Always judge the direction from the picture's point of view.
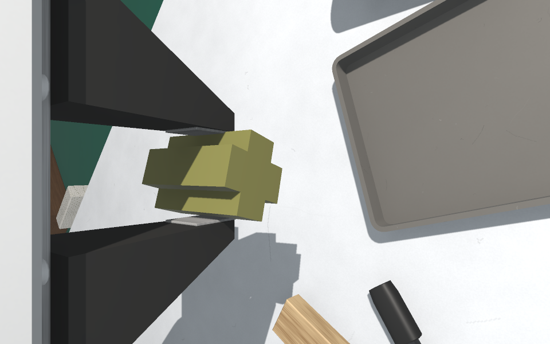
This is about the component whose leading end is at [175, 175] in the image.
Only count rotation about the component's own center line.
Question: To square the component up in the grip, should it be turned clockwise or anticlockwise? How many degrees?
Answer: 15 degrees anticlockwise

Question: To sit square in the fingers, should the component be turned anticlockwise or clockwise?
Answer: anticlockwise
